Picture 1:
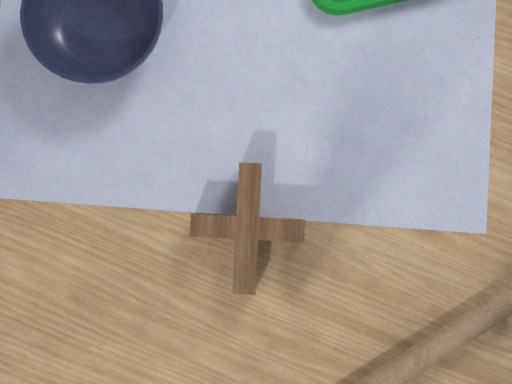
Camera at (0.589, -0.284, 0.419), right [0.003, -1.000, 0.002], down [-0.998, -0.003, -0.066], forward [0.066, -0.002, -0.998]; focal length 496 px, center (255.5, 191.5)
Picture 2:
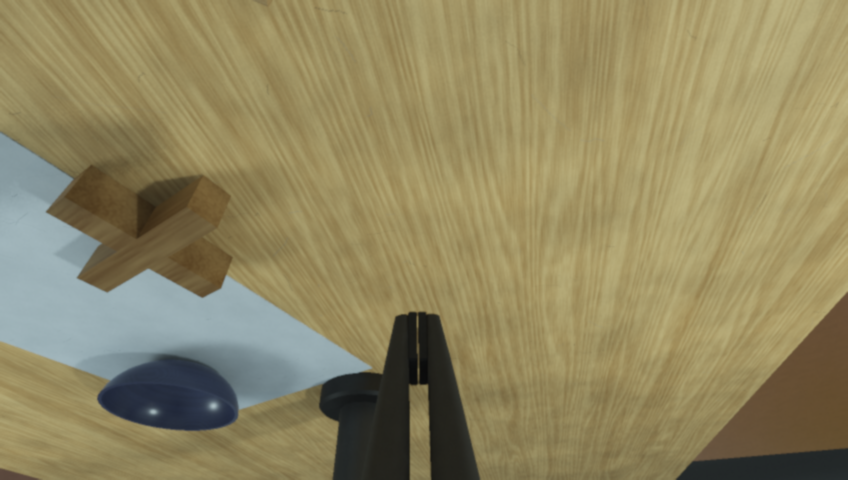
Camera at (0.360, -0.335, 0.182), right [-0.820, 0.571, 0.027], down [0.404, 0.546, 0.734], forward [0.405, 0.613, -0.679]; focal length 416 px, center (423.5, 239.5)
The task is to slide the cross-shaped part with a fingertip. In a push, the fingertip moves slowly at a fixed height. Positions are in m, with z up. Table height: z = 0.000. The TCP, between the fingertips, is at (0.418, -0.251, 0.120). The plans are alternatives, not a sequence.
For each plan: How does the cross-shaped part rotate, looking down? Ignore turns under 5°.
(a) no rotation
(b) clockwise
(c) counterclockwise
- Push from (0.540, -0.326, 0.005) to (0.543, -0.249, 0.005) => b
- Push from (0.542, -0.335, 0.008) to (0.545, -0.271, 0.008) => b
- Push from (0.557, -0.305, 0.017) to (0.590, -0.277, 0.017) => a
